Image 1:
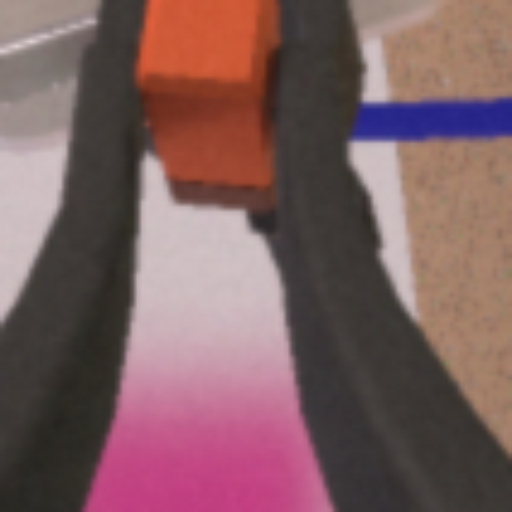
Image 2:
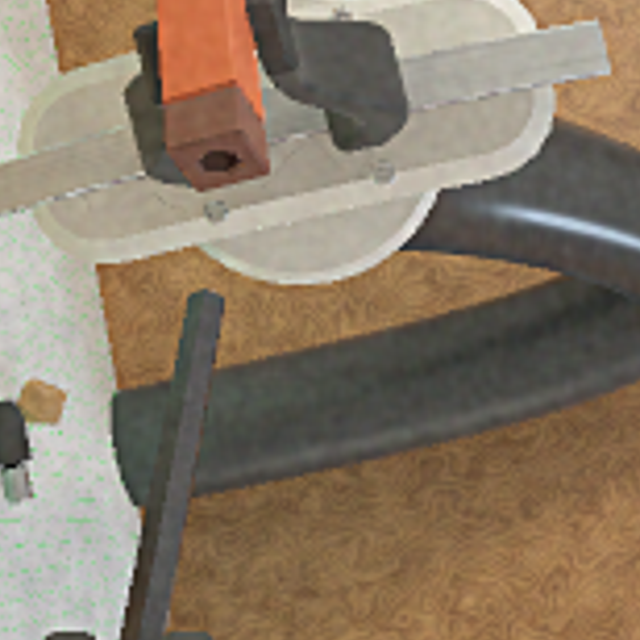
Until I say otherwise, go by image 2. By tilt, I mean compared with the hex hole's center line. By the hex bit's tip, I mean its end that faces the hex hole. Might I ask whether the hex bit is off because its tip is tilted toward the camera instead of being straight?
No
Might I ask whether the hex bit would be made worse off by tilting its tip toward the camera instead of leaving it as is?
No
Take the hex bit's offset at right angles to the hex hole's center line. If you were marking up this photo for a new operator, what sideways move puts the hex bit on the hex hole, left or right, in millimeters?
Right, 2 mm
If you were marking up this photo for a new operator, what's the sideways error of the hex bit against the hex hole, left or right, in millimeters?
Left, 2 mm
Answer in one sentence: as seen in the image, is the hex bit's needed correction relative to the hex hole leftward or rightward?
Its needed correction is rightward.
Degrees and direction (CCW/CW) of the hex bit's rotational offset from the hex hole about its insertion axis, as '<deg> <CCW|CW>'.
19 CW
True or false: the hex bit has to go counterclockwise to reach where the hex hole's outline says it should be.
True.
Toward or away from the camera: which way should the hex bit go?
Toward the camera
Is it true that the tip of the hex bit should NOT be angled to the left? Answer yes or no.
no
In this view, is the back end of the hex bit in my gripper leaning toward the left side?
Yes
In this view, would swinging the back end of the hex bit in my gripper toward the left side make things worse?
Yes
